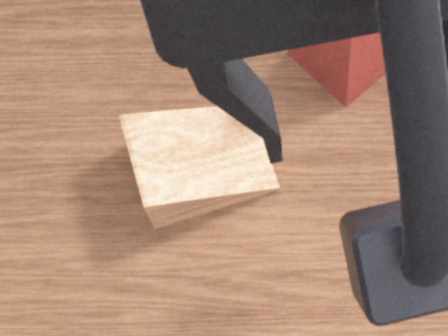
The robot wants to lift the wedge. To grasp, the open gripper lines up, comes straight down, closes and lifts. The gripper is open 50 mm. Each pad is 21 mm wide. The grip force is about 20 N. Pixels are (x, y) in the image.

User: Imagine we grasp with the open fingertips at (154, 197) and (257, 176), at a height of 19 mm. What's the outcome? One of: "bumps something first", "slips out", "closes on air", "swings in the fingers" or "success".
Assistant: bumps something first
